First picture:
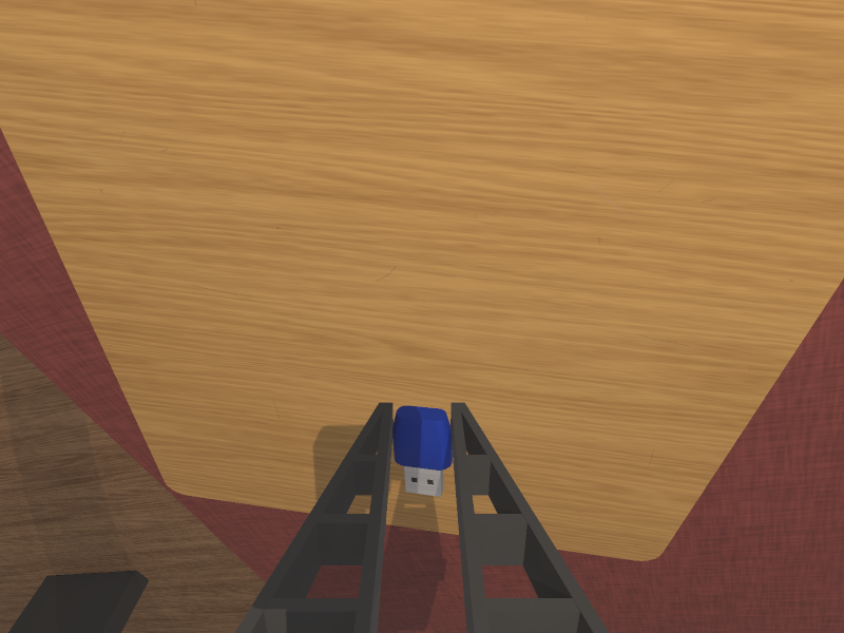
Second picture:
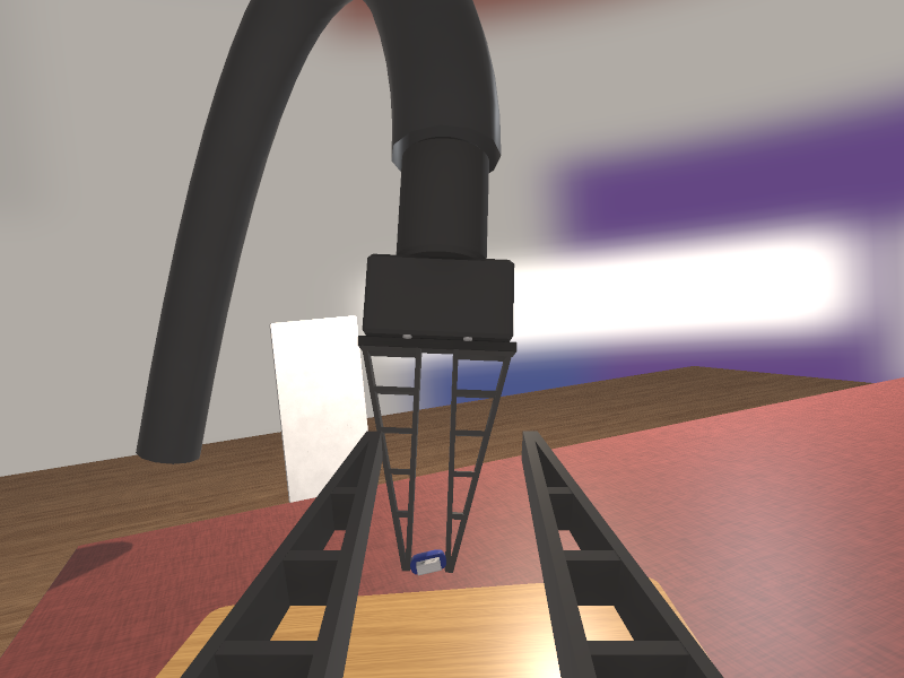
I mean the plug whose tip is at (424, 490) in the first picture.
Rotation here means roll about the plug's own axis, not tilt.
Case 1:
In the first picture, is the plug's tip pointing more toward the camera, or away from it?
away

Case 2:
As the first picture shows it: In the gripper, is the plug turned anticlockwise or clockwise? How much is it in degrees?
clockwise, 13.9 degrees

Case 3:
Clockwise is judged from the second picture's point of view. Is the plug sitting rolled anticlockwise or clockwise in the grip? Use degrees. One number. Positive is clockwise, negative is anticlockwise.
-13.9
